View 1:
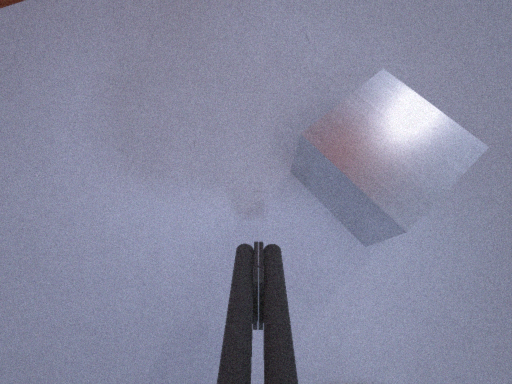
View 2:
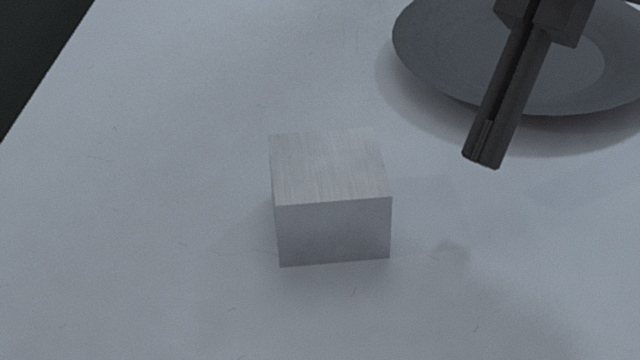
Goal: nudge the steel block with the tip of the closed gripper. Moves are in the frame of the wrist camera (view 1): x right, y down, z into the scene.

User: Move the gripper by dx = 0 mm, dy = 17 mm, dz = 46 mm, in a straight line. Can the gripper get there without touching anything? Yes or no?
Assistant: No

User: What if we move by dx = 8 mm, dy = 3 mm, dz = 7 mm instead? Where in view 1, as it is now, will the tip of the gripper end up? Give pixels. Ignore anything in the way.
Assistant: (277, 266)

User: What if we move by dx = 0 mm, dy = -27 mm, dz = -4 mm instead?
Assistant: (258, 199)
